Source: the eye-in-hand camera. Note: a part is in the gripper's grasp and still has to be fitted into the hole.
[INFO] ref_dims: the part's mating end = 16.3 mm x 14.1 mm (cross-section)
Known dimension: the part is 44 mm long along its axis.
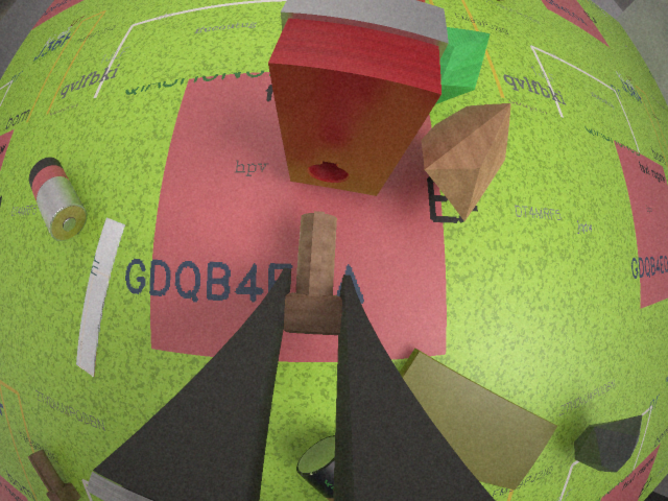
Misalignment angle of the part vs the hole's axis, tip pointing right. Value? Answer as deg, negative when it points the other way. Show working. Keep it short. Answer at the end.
Tip at [319, 217]
30 mm back along its center line: [314, 295]
If it were straight, that would be at [306, 294]
The difference has a component of 8.1 px right
At about 2.65 px/mm, that's 8.1 / 2.65 = 3.1 mm
Its tail end leans asin(3.1 / 30) = 6° that way, so its tip points left
=> -6
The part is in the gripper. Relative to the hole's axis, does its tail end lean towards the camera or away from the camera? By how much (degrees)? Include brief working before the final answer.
If it were straight, the part would be seen about 75° from end-on
It's seen about 76° from end-on
Its tail end leans 76 - 75 = 1° away from the camera, so its tip points towards the camera
=> away, 1°
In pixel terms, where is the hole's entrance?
[328, 174]
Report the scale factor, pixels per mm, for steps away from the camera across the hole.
1.0
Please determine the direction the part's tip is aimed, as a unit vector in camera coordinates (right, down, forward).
[0.05, -0.98, 0.17]
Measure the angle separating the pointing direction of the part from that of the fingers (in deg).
48°
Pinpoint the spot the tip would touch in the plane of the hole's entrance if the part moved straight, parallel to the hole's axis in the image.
[326, 176]
